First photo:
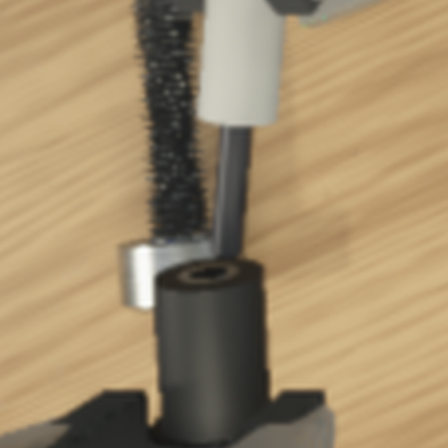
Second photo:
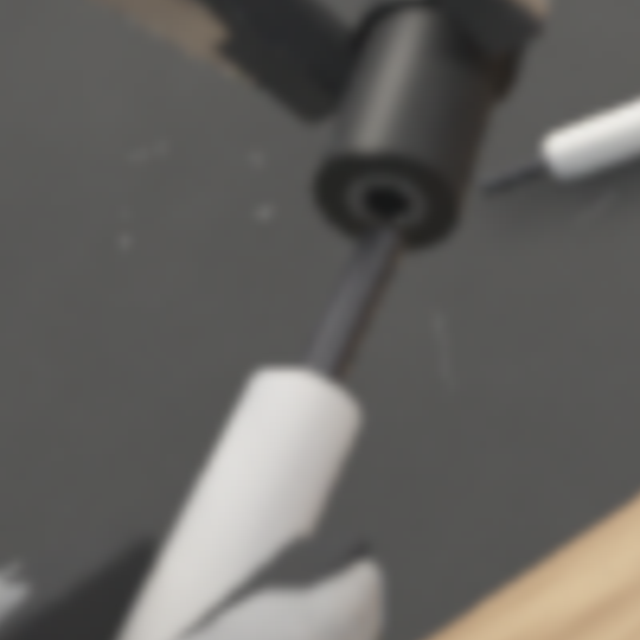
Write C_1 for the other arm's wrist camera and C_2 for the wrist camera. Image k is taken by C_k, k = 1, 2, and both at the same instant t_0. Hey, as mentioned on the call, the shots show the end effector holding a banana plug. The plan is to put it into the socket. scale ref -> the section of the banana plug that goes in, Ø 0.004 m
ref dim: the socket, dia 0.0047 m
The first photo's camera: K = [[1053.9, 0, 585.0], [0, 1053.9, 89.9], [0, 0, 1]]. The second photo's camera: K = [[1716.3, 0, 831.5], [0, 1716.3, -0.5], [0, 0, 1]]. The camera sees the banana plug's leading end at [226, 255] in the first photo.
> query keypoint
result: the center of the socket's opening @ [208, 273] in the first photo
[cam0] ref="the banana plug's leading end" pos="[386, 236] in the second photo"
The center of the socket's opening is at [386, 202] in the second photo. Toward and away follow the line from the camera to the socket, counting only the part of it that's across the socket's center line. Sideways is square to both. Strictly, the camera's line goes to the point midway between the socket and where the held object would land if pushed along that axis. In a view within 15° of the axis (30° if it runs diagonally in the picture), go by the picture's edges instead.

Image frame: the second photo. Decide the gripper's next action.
Tilt the banana plug's rear end 5.9° to the right and 5.4° toward the viewer, pivoting on its tip. Move the banana plug 1.0 mm to the left and 2.7 mm toward the viewer. Then slide it straight in.
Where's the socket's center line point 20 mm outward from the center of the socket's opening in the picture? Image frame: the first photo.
[199, 114]
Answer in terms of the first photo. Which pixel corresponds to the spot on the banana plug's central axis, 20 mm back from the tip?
[239, 101]
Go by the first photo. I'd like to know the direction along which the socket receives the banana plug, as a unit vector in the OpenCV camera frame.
[0.00, 0.99, 0.16]
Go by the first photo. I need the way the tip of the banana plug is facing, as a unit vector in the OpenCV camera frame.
[-0.14, 0.98, 0.17]
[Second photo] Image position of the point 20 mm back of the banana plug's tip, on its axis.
[296, 424]
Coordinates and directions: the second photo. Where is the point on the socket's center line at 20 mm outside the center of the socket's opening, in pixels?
[324, 383]
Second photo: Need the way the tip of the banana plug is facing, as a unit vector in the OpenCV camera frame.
[0.18, -0.67, 0.72]
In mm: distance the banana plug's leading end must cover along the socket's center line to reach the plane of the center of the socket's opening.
1.5 mm
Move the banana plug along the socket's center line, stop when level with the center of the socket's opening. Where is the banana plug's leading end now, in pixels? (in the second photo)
[391, 223]
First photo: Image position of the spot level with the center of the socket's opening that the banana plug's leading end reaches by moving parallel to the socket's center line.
[227, 267]
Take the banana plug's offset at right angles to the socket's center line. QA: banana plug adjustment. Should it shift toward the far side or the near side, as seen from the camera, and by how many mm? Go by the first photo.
Near side, 1.9 mm
